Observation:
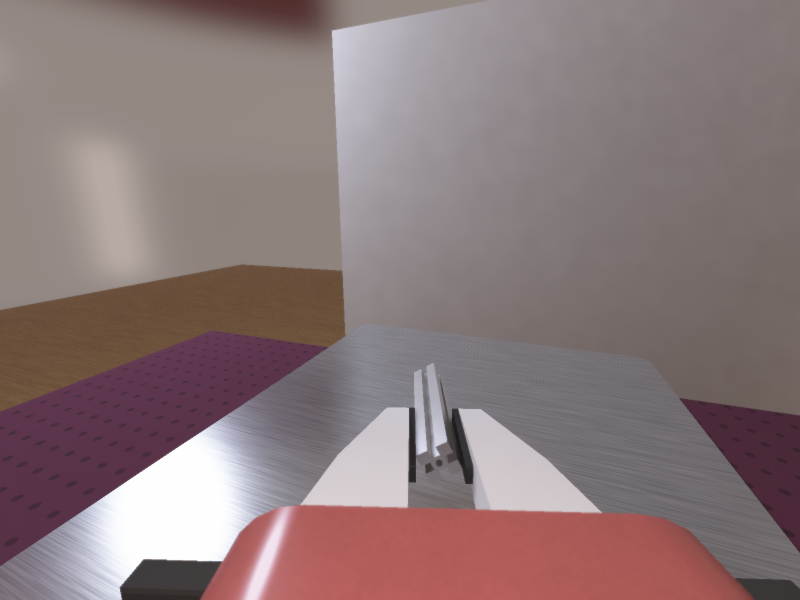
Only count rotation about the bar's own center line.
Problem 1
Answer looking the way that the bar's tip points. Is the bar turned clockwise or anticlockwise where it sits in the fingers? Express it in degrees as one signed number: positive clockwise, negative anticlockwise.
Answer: -28
